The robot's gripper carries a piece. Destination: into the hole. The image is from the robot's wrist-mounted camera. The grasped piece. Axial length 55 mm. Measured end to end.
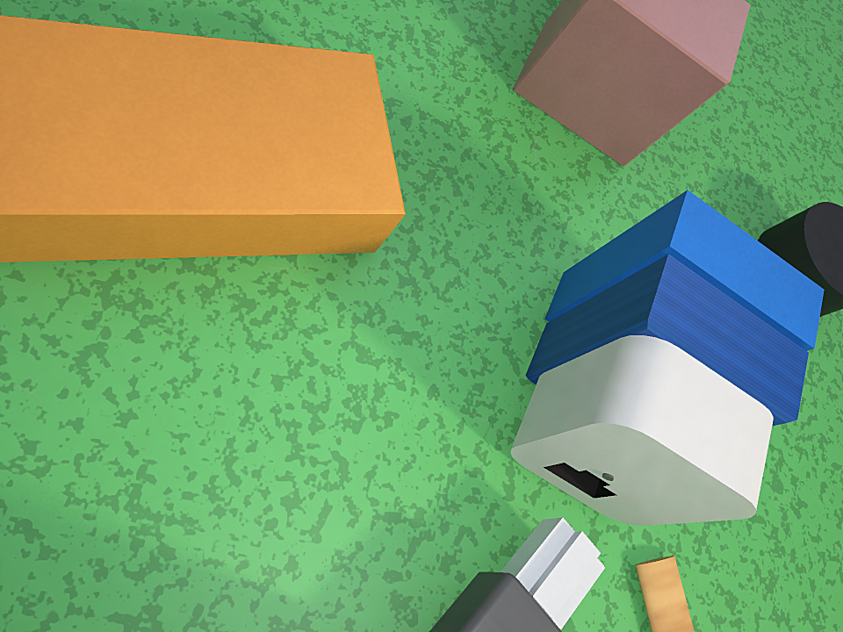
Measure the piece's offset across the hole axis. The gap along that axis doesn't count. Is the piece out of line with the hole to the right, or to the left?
right
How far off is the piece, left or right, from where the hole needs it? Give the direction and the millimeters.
2.3 mm right
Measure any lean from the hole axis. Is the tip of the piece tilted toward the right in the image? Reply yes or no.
yes
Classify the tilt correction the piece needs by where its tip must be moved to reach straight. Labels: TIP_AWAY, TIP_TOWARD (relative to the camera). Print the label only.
TIP_TOWARD
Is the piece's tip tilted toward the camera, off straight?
No.
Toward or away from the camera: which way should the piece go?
Toward the camera
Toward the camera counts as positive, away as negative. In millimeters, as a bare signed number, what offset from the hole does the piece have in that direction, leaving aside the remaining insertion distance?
-2.8
